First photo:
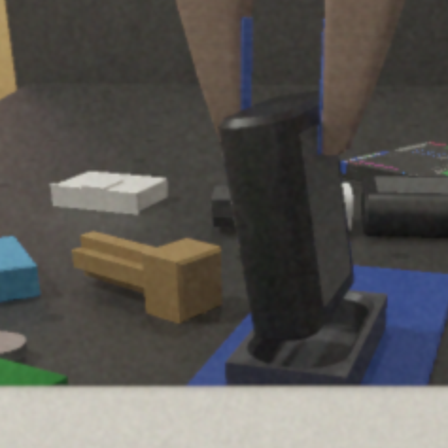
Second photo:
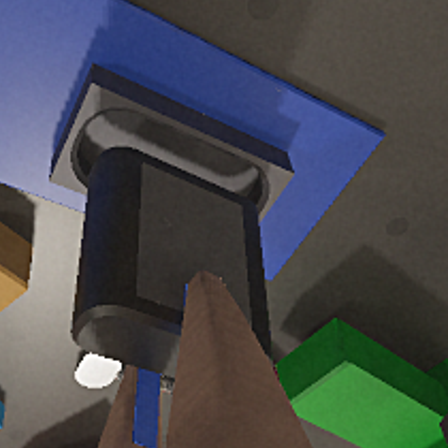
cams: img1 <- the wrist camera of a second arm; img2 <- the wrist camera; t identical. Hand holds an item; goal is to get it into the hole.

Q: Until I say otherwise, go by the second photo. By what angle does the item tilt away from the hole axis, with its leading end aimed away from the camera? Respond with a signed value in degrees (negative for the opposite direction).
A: -8

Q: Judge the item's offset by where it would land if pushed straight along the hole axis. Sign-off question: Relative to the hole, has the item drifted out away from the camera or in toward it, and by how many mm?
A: Out away from the camera, 2 mm

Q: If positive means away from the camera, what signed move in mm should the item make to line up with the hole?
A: -2 mm

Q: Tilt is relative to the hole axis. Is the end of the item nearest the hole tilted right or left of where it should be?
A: right

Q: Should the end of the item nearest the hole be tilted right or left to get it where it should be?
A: left

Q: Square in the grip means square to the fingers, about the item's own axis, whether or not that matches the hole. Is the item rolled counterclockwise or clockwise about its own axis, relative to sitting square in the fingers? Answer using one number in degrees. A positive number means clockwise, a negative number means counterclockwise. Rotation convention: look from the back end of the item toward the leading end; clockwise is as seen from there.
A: -2
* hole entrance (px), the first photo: (314, 324)
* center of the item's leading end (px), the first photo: (307, 309)
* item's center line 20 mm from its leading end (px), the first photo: (296, 230)
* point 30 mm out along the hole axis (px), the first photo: (316, 205)
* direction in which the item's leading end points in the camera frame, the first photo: [0.13, 0.90, 0.40]
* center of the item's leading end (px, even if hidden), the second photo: (176, 193)
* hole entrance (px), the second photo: (173, 177)
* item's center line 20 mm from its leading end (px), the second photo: (176, 253)
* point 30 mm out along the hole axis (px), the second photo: (182, 254)
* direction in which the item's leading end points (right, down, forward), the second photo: [-0.02, -0.81, 0.59]
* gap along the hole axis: 4 mm
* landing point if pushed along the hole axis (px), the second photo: (175, 183)
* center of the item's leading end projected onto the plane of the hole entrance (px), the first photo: (307, 325)
